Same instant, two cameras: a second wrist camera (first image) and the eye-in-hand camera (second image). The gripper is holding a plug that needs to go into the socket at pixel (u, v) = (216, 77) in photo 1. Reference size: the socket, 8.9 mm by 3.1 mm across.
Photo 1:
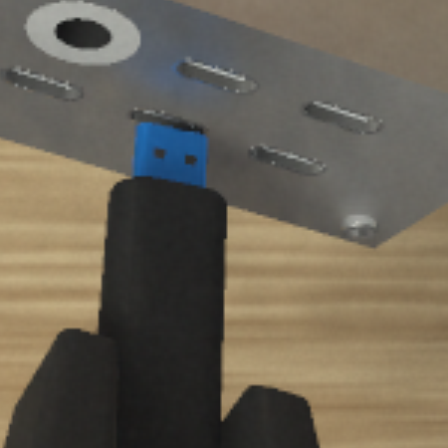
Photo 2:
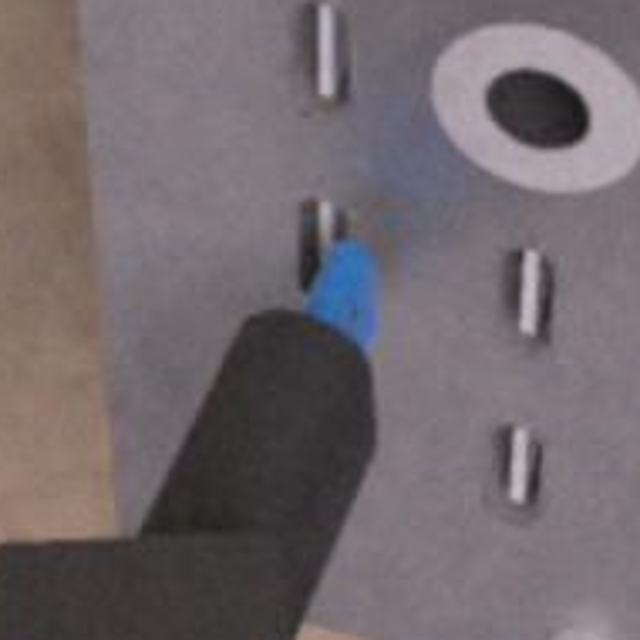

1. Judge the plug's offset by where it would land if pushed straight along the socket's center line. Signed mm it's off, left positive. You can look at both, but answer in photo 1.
4 mm
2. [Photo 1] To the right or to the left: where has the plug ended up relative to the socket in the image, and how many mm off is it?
To the left, 4 mm
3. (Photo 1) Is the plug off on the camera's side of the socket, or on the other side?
the other side
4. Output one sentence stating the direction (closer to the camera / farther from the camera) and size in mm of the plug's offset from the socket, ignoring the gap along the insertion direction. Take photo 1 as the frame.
The plug is 9 mm farther from the camera.
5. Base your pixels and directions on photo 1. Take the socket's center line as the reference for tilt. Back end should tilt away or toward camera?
toward
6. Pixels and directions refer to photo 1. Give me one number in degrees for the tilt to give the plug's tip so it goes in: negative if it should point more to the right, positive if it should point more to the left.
-2.4°
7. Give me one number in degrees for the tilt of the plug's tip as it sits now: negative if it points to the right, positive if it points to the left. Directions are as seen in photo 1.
+2.4°
